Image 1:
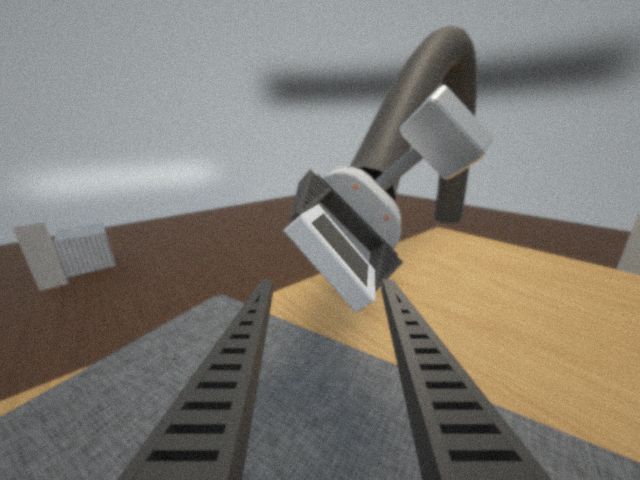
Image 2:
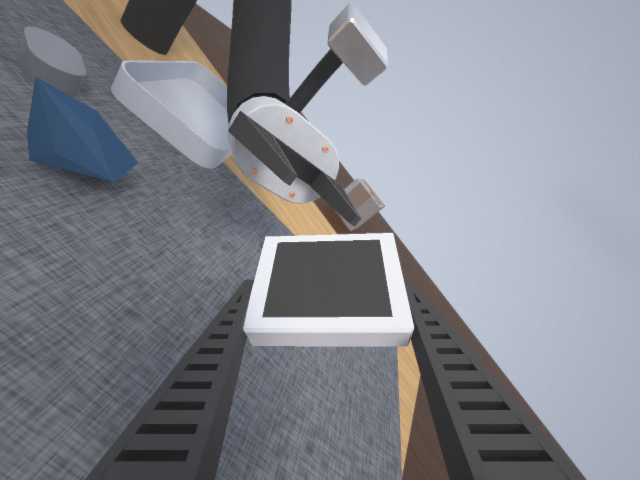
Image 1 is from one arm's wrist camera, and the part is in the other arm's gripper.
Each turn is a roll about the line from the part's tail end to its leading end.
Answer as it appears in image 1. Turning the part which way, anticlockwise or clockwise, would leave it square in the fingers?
anticlockwise
